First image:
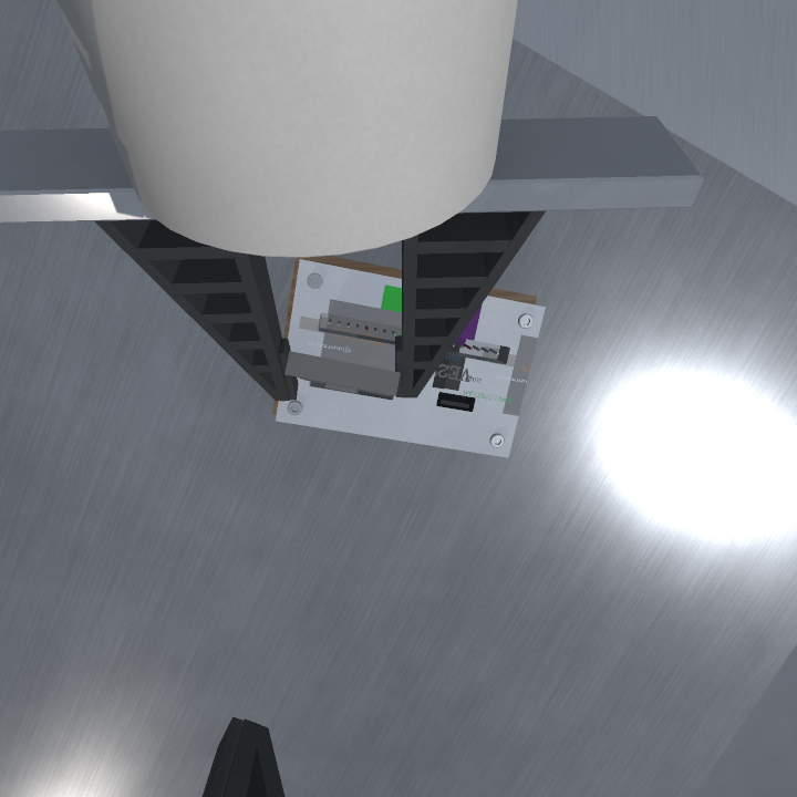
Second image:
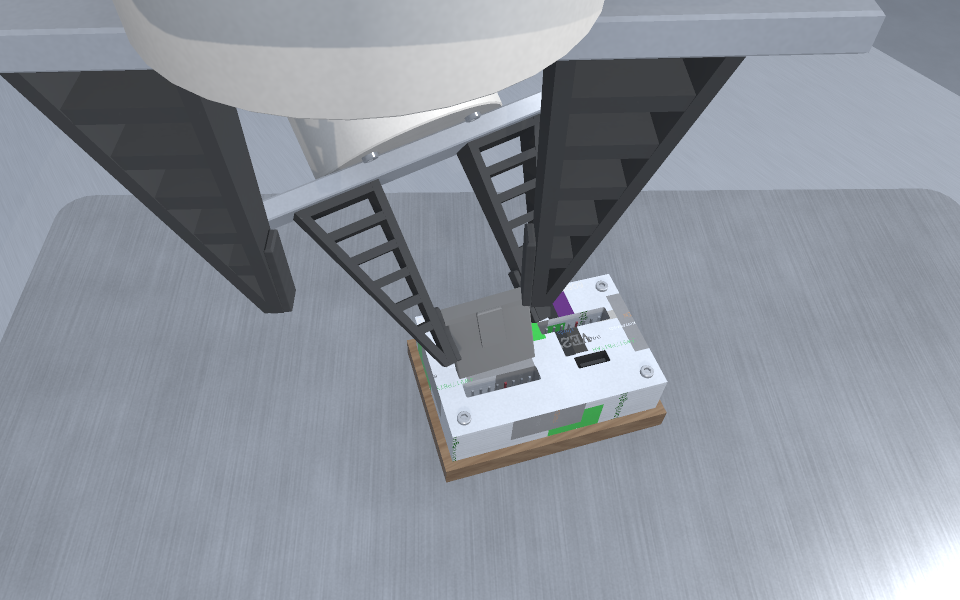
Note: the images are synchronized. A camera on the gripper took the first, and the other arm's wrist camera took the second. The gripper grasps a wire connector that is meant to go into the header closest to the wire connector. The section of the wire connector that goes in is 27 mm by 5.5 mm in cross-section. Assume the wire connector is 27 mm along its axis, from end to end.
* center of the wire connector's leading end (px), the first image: x=348, y=379
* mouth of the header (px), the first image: x=352, y=384
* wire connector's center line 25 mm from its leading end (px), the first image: x=343, y=374
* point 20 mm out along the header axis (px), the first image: x=353, y=399
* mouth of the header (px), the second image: x=501, y=381
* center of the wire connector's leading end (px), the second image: x=495, y=363
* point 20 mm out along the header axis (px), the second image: x=505, y=349
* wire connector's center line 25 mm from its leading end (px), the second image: x=486, y=308
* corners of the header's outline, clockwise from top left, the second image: x=461, y=383, x=535, y=365, x=541, y=379, x=466, y=397
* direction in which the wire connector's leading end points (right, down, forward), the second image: [0.14, 0.75, 0.64]
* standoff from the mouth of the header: 8.0 mm
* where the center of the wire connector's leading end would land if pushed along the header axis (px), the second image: x=494, y=375
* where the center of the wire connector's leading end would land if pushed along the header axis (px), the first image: x=348, y=374
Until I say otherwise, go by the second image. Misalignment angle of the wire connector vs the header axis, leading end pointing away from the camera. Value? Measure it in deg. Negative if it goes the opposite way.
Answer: -10
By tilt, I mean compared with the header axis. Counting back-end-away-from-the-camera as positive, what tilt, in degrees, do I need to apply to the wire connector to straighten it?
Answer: -10 degrees
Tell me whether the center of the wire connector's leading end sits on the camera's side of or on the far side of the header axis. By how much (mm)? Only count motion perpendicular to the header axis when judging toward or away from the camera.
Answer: far side, 2.0 mm
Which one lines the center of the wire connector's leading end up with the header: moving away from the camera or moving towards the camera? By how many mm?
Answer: towards, 2.0 mm
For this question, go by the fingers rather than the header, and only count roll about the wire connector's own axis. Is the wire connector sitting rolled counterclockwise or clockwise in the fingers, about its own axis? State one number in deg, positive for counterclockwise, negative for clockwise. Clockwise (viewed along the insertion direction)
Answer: -12
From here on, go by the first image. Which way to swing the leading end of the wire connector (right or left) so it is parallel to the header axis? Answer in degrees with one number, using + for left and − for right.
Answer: 3
